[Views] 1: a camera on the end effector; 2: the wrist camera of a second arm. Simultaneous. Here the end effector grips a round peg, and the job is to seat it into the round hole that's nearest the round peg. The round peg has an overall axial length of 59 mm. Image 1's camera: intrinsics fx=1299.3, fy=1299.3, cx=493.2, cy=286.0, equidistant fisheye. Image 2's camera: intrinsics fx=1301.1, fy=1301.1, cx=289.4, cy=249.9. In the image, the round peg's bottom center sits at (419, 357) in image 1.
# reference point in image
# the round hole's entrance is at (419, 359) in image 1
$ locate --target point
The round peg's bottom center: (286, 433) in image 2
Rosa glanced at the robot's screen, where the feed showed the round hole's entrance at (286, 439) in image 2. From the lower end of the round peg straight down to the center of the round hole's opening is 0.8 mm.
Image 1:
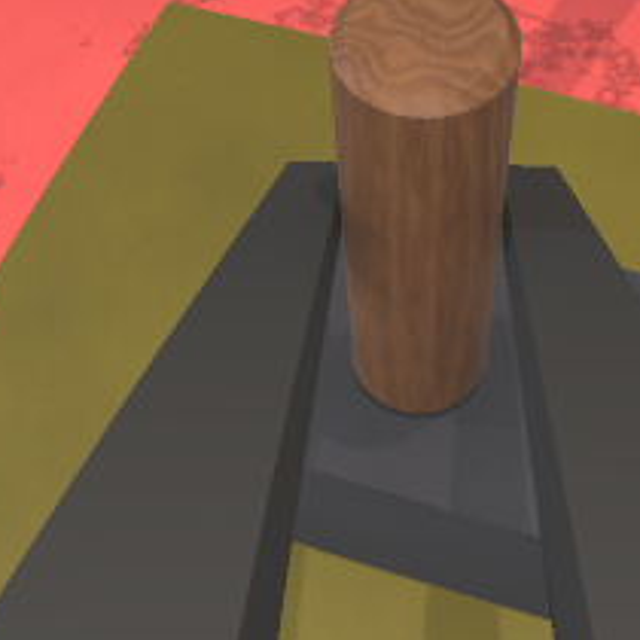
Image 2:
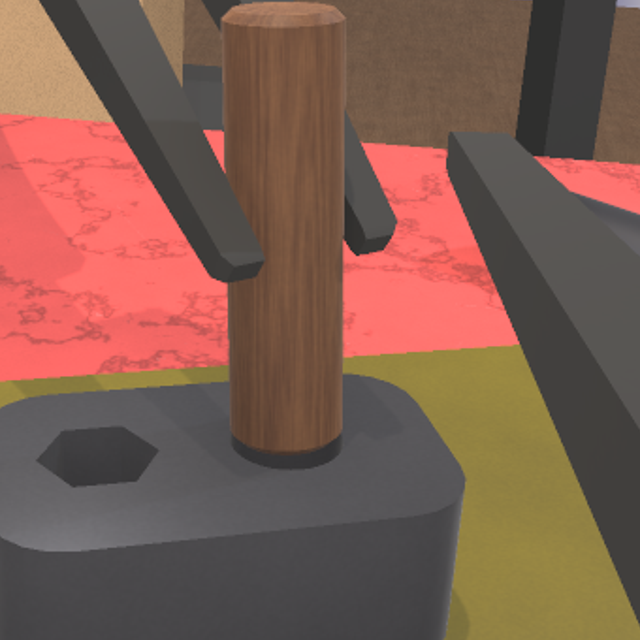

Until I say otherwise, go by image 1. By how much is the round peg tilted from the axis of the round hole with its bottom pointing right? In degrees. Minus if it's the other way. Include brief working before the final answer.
Bottom at (419, 357)
50 mm back along its center line: (423, 100)
If it were straight, that would be at (420, 57)
The difference has a component of 3.7 px right
At about 11.42 px/mm, that's 3.7 / 11.42 = 0.3 mm
Its upper end leans asin(0.3 / 50) = 0° that way
=> 0

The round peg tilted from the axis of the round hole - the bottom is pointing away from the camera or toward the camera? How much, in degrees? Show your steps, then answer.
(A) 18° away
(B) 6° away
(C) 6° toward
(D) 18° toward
Bottom at (419, 357)
50 mm back along its center line: (423, 100)
If it were straight, that would be at (420, 57)
The difference has a component of 41.3 px toward the camera
At about 8.16 px/mm, that's 41.3 / 8.16 = 5.1 mm
Its upper end leans asin(5.1 / 50) = 6° that way, so its bottom points away from the camera
=> B

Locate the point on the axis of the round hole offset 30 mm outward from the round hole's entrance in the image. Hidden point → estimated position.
(419, 203)

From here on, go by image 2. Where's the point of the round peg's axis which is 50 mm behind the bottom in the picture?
(283, 81)

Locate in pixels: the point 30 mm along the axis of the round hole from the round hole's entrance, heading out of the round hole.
(298, 242)

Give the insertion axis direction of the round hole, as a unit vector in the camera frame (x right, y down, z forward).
[-0.05, 0.92, 0.38]

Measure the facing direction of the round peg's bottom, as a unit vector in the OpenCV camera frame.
[0.01, 0.95, 0.31]

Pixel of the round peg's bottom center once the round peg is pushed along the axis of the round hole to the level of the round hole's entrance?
(286, 438)

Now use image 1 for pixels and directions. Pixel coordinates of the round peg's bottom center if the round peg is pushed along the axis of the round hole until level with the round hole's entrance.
(419, 360)
